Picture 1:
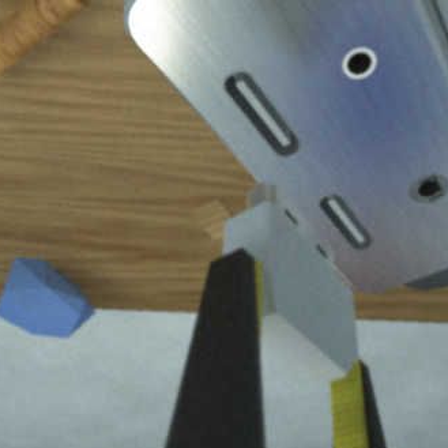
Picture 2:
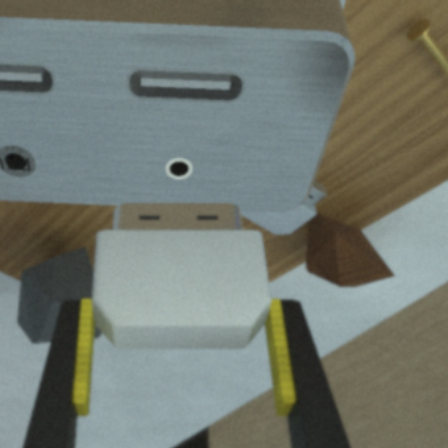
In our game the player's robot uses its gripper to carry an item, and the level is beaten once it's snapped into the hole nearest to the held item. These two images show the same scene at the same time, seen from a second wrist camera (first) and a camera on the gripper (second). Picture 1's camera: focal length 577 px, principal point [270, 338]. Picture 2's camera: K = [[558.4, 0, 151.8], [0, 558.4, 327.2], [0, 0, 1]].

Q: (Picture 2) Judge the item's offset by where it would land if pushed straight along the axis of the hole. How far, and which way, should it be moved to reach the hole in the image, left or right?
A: 2 mm right
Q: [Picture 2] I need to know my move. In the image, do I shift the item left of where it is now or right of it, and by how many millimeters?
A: Right of it, 2 mm
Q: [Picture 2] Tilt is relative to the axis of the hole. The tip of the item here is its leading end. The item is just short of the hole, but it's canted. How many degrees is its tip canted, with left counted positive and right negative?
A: +2°
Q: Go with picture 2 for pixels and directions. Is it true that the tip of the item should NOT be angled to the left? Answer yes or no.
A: yes
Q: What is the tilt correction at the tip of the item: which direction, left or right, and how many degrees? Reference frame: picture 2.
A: Right, 2°
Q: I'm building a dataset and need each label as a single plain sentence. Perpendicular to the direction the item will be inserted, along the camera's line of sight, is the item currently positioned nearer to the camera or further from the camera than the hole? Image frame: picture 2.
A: It is positioned further from the camera.
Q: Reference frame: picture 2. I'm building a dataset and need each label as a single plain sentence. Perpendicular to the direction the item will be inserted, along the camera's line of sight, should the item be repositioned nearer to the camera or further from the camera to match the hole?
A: It should be repositioned nearer to the camera.
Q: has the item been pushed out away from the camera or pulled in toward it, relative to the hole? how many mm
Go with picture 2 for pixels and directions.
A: pushed out away from the camera, 6 mm
